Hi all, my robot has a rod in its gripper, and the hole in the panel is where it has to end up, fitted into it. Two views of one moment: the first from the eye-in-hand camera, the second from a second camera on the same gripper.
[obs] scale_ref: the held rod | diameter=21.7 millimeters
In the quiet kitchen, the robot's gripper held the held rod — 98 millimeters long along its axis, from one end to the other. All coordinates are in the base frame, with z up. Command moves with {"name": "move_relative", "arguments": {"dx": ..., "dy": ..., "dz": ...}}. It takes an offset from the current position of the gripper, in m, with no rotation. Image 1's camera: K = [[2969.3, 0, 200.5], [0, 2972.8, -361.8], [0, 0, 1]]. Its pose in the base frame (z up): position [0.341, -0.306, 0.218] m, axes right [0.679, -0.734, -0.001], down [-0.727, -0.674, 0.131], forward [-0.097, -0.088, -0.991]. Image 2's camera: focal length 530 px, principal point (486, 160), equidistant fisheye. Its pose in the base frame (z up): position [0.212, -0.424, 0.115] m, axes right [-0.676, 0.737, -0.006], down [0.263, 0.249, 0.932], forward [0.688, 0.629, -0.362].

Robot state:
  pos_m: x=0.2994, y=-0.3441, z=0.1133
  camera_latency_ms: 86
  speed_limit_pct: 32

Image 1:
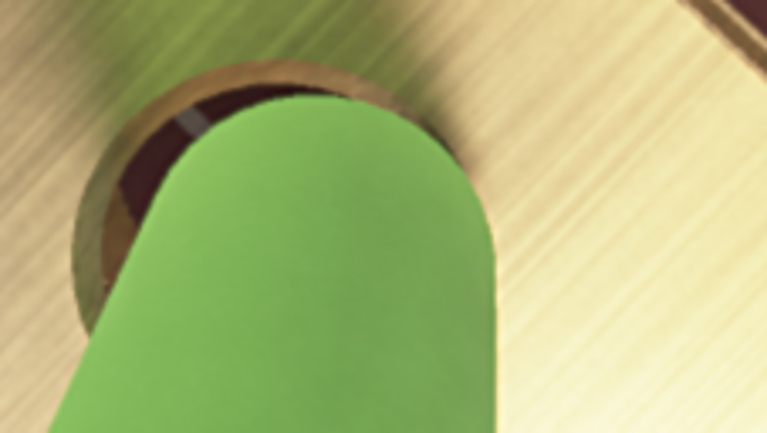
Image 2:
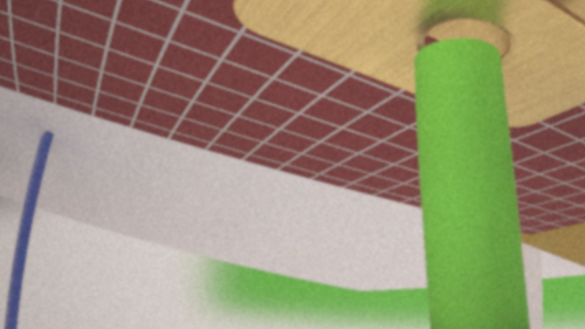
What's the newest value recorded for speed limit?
32%
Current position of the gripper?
x=0.2994, y=-0.3441, z=0.1133
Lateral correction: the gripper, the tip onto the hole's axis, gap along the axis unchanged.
{"name": "move_relative", "arguments": {"dx": -0.0019, "dy": 0.0015, "dz": 0.0000}}
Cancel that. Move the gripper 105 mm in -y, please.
{"name": "move_relative", "arguments": {"dx": 0.0000, "dy": -0.1050, "dz": 0.0000}}
